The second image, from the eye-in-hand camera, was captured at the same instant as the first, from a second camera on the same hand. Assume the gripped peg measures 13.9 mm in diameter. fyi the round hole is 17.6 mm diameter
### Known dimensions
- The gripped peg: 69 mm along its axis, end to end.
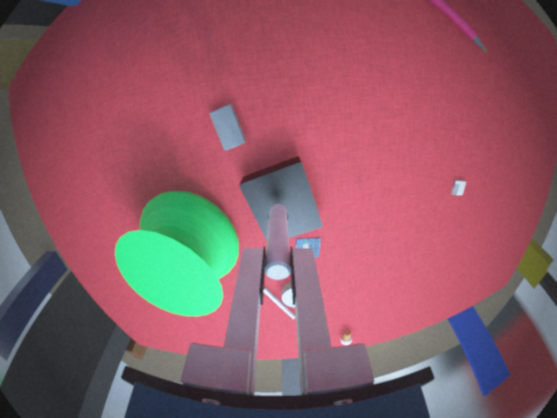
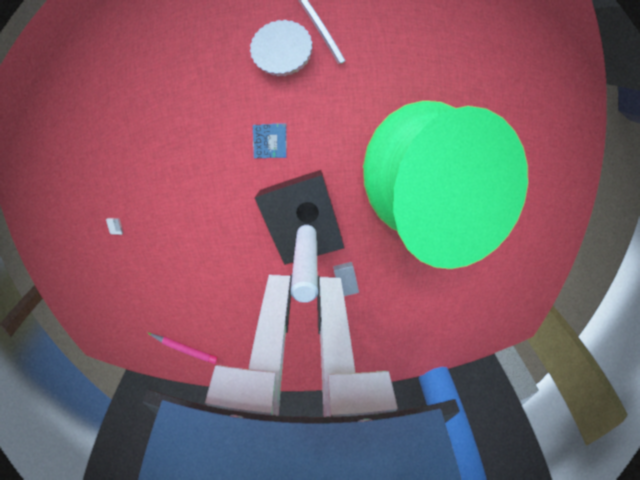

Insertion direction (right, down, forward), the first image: [0.00, -0.47, 0.88]
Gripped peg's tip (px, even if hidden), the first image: (278, 210)

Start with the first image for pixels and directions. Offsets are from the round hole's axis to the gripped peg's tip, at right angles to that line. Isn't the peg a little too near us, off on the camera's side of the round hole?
Yes

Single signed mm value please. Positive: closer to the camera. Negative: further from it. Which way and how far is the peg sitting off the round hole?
12.2
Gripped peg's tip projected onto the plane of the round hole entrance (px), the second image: (307, 227)
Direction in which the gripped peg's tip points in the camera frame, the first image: [0.00, -0.47, 0.88]
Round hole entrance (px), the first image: (278, 217)

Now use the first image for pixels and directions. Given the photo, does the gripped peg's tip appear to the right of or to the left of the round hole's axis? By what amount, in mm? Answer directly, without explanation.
0.2 mm left
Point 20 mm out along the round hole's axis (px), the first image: (278, 229)
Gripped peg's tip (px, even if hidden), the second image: (306, 232)
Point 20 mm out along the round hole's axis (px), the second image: (307, 223)
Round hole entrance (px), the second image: (307, 212)
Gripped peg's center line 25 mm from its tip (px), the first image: (277, 227)
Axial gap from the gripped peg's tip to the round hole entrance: 10.4 mm
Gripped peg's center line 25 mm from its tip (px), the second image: (306, 250)
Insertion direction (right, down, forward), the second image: [-0.03, -0.48, 0.88]
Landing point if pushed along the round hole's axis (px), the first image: (278, 204)
